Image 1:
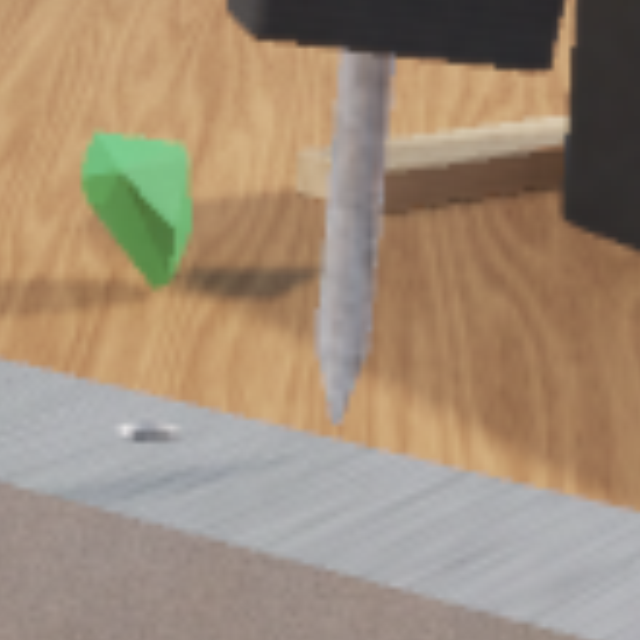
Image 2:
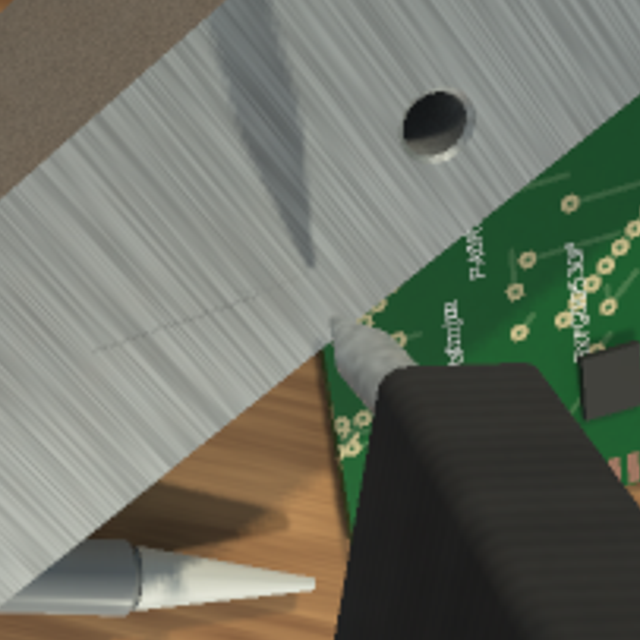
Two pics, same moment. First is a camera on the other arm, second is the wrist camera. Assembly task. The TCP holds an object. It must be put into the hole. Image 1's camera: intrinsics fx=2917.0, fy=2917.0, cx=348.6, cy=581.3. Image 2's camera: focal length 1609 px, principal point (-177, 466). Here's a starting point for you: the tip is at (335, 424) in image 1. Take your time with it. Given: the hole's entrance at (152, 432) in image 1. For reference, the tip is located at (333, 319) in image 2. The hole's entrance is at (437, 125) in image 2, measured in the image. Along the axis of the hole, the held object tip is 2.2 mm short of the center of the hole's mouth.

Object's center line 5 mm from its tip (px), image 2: (358, 347)
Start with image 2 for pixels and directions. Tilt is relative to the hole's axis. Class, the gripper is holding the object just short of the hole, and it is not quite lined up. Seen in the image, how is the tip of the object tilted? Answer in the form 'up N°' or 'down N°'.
up 3°
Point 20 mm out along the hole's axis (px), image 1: (156, 190)
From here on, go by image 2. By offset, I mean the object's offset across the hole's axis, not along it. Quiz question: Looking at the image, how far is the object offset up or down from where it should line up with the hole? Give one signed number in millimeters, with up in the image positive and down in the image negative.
-14 mm
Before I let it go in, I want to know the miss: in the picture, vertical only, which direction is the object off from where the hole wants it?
Down
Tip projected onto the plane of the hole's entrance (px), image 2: (322, 308)
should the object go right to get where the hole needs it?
yes
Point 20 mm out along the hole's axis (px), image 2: (575, 209)
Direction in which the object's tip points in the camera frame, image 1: [-0.09, 0.94, 0.33]
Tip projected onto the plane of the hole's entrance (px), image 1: (334, 450)
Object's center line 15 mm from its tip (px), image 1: (351, 240)
